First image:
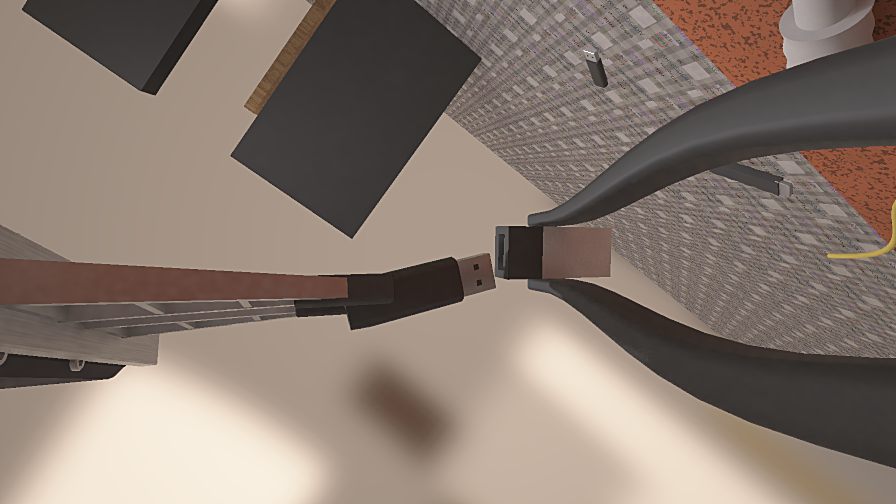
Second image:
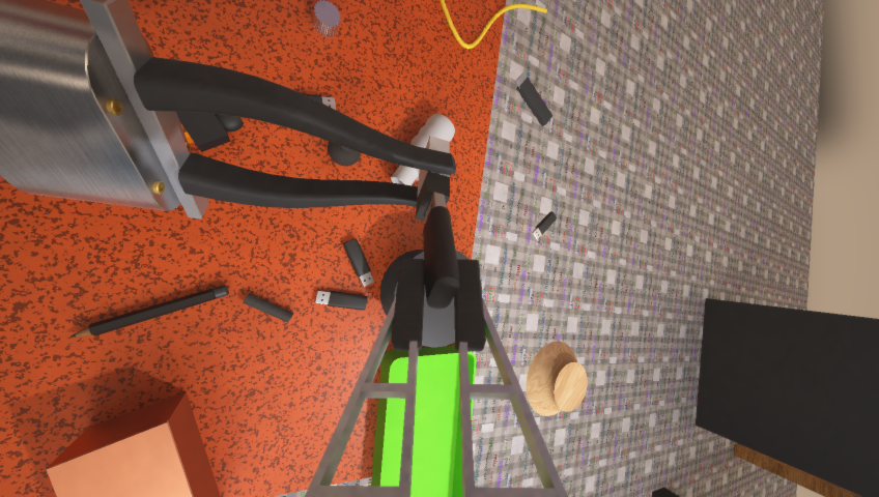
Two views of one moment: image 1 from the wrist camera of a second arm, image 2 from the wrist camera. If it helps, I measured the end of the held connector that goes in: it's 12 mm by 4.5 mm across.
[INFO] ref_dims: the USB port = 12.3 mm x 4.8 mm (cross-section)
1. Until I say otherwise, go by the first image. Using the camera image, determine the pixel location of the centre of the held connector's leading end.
(490, 270)

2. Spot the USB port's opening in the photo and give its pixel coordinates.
(501, 252)

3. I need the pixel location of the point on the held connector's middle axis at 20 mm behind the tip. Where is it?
(434, 284)

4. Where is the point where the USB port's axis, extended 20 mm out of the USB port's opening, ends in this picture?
(445, 252)

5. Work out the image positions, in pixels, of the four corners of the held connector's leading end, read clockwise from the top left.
(484, 252), (489, 253), (496, 288), (491, 286)

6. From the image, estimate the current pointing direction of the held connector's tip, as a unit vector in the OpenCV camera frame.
[0.93, -0.22, 0.30]

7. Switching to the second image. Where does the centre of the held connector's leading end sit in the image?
(434, 205)

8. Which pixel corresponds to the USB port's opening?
(431, 208)

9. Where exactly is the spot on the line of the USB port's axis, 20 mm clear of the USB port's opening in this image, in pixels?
(430, 243)

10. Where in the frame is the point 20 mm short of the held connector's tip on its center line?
(437, 234)

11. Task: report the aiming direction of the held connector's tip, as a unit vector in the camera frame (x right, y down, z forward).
[-0.06, -0.64, 0.77]

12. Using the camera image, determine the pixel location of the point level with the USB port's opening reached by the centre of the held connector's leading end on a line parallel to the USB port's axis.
(434, 198)

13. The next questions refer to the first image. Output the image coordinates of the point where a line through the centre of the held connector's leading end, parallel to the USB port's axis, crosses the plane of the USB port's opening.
(501, 269)

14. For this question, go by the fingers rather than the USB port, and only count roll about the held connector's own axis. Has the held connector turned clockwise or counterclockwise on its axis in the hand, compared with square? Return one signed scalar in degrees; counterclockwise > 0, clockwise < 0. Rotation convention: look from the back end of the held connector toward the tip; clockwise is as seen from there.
-18

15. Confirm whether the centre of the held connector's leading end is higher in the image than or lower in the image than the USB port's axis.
lower

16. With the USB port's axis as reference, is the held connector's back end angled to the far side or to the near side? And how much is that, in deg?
far side, 1 degree

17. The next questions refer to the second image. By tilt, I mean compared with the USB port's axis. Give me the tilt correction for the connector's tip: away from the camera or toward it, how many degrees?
Toward the camera, 12°

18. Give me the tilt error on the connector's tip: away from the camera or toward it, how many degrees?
Away from the camera, 12°
